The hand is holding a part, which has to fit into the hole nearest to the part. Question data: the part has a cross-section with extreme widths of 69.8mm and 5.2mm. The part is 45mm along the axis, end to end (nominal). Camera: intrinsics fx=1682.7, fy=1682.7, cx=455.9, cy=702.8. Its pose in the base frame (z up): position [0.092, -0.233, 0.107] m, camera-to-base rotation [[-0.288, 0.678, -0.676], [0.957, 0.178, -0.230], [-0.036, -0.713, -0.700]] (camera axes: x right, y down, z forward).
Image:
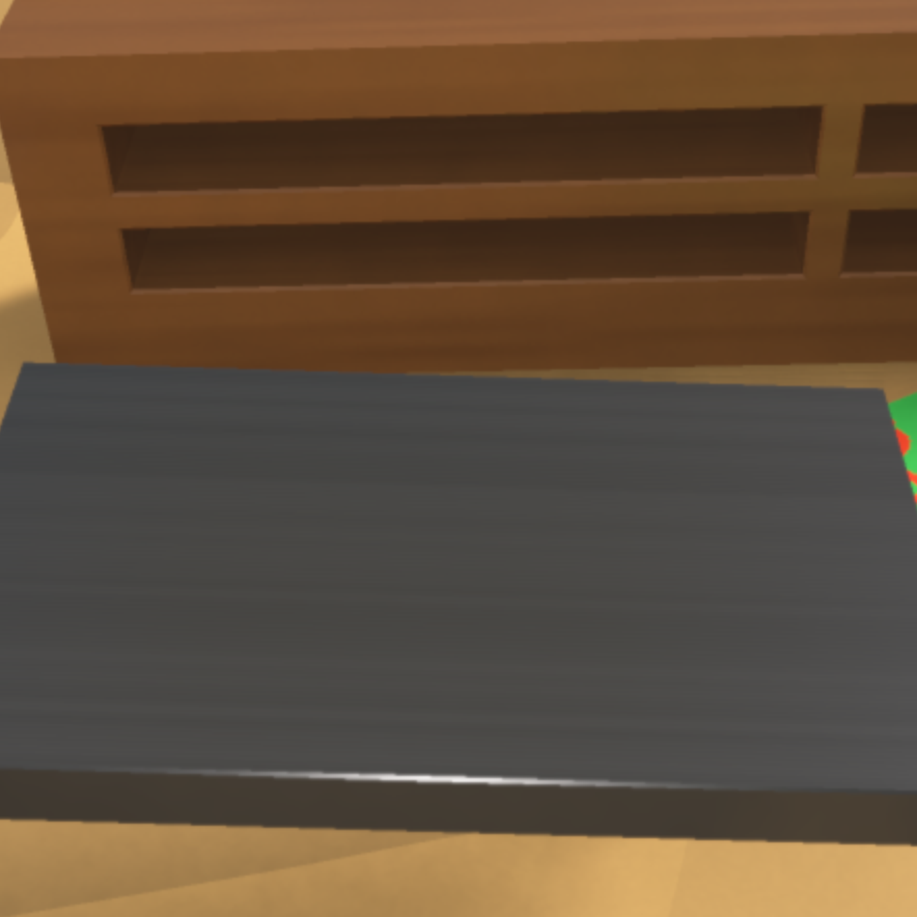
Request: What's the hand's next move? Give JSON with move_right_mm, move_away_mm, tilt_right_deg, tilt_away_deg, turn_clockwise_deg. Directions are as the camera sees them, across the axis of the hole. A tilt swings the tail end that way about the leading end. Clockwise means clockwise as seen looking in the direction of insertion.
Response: {"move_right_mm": 0.0, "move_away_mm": -0.1, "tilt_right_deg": 0, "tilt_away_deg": 0, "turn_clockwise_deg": -4}

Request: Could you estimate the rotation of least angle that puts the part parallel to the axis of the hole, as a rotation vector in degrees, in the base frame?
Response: [0, 0, 0]

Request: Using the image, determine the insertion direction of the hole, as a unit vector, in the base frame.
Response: [-0.96, -0.27, 0.00]

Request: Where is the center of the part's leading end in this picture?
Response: (453, 401)

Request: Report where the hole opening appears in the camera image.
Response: (460, 152)

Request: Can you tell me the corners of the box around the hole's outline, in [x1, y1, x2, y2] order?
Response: [100, 108, 823, 194]

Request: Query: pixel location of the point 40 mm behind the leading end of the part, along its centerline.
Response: (443, 751)

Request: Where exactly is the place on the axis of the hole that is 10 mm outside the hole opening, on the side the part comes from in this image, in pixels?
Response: (459, 200)

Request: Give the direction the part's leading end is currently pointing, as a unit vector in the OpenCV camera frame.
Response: [0.02, -0.70, 0.71]

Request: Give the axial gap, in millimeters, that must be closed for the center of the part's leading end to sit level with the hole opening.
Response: 43.6 mm

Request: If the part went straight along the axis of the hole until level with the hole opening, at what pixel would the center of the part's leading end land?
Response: (460, 153)

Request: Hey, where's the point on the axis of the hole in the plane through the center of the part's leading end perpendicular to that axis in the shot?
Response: (453, 399)

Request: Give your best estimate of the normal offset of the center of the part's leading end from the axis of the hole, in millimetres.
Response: 0.1 mm
